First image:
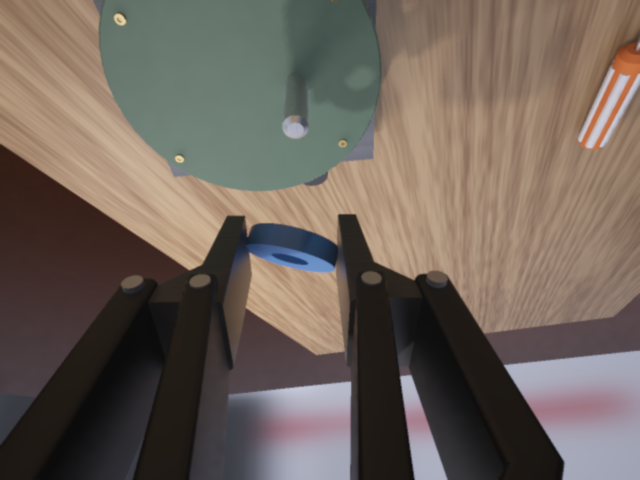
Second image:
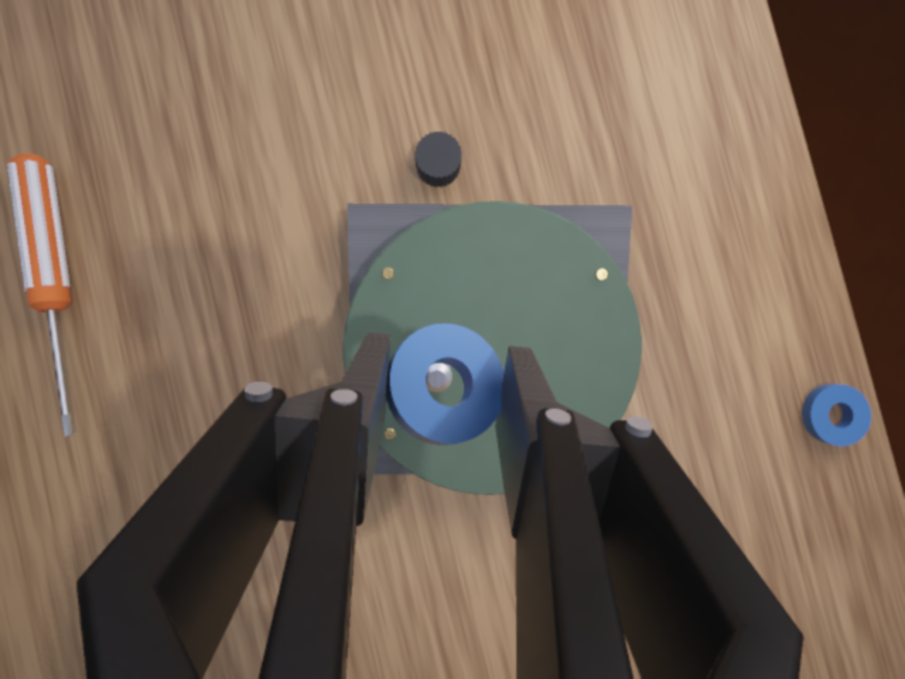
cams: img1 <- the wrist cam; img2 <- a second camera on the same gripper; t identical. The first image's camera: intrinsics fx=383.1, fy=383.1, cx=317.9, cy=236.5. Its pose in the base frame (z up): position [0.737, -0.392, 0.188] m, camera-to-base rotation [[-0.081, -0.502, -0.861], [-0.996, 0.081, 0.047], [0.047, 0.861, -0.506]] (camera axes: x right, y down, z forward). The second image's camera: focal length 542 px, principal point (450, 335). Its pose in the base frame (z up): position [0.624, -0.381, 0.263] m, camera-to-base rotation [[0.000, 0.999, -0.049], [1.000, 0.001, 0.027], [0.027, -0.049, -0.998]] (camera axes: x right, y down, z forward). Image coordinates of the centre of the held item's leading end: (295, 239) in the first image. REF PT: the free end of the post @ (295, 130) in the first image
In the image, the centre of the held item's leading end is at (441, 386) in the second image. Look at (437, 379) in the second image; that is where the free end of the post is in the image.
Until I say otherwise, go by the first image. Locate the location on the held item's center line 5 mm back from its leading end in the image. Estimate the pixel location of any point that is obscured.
(291, 254)
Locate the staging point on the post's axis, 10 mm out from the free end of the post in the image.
(295, 144)
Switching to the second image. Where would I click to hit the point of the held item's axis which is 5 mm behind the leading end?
(447, 383)
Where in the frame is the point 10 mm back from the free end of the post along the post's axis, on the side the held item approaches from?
(437, 386)
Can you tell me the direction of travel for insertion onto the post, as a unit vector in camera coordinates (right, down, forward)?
[-0.03, -0.17, 0.98]
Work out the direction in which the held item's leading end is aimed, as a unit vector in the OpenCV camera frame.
[-0.31, 0.27, 0.91]
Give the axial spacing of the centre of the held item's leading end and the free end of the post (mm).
48.6 mm
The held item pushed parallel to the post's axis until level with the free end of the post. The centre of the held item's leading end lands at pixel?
(439, 349)
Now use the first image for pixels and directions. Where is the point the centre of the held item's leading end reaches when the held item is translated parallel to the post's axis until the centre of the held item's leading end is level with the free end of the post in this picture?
(296, 152)
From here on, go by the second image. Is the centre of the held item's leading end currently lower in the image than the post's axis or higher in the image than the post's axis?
Higher
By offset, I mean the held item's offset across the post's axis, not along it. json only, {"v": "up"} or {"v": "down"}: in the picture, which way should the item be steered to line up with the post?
{"v": "down"}
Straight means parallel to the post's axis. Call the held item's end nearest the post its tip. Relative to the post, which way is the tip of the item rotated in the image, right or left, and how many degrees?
Left, 17 degrees
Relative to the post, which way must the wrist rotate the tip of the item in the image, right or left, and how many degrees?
Right, 17 degrees
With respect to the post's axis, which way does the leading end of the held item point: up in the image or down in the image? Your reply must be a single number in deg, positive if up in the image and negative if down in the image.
-25
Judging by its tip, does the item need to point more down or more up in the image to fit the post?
up
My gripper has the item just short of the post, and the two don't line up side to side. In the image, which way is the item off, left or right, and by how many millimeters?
Right, 1.0 mm
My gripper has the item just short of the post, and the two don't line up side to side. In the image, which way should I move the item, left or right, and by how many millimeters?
Left, 1.0 mm
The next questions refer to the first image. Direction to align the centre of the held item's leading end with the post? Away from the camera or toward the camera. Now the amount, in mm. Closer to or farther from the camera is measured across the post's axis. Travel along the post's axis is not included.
Toward, 10.5 mm
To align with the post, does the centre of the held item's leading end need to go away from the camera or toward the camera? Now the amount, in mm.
Toward, 10.5 mm
